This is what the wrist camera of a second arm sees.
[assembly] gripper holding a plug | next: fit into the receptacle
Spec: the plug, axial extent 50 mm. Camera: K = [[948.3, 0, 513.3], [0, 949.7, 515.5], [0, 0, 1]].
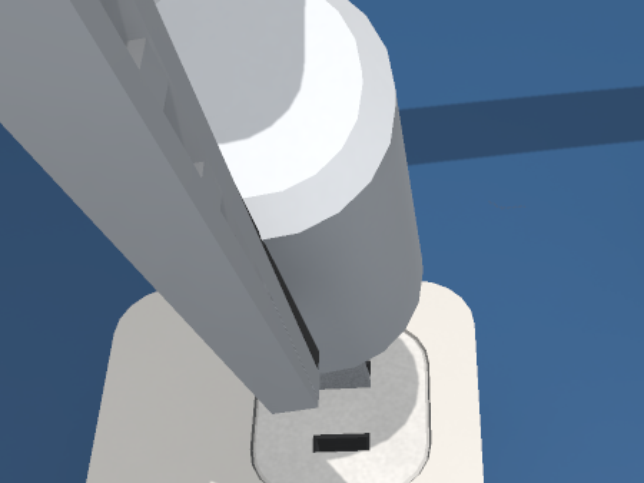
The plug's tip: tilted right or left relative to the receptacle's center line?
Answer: right
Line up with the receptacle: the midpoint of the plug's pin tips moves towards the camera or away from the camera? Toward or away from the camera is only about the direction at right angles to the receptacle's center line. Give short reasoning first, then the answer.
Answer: Tip at (344, 335), receptacle at (342, 405)
Gap along the axis ≈ 15.3 mm
Pushed straight in, it lands at (357, 408)
Its miss has a component of 5.6 px towards the camera
Scale that way ≈ 5.78 px/mm
Offset = 5.6 / 5.78 = 1.0 mm
So: away
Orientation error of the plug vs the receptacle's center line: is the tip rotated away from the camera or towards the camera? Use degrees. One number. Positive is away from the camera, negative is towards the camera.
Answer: 19
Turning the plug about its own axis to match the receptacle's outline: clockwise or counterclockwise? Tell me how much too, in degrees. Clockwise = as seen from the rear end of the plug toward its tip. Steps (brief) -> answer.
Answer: Across its tip, its midline runs from (318, 336) to (369, 334)
Matched to the receptacle, that would run from (318, 336) to (369, 334)
So it's rolled about 0°
So: 0°
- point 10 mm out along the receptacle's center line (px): (333, 358)
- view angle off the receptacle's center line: 37°
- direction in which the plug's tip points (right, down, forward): [-0.03, 0.18, 0.98]
